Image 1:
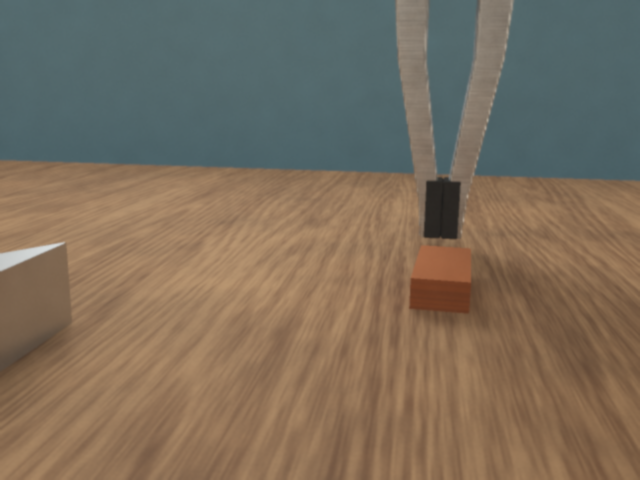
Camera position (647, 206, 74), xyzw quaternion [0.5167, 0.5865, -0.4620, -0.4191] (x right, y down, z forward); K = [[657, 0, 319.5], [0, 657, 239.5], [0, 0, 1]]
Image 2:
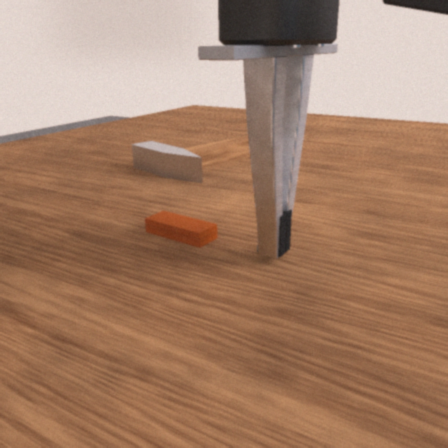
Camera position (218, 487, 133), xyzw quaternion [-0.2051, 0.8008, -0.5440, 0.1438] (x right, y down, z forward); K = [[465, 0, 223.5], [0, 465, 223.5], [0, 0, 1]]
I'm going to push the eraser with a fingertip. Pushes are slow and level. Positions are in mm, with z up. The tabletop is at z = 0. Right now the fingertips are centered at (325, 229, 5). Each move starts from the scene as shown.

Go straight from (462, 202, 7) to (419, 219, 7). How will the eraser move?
It slides along with almost no turn.

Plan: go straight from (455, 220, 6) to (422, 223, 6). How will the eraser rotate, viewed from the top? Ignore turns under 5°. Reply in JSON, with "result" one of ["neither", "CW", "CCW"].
{"result": "neither"}

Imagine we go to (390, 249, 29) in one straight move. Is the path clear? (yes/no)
yes

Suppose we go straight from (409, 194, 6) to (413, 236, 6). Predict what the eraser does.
It slides, and turns counterclockwise by about 55° (seen from above).

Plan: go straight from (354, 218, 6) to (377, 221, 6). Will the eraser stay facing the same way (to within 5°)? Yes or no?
Yes

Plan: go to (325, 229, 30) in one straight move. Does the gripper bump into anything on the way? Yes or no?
No

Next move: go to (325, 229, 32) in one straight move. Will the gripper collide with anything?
No.

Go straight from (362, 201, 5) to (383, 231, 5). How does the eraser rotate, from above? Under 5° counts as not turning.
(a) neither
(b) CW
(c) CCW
b

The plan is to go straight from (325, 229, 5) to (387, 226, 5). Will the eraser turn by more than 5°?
No.

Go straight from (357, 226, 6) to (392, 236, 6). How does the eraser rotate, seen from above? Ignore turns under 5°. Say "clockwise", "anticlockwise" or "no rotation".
clockwise

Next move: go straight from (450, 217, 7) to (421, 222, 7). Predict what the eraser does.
It slides along with almost no turn.

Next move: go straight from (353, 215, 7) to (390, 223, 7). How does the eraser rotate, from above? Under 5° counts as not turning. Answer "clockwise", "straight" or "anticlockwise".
straight

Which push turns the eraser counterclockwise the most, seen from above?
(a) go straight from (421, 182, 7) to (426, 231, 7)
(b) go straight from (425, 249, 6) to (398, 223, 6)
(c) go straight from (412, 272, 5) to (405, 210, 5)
(a)
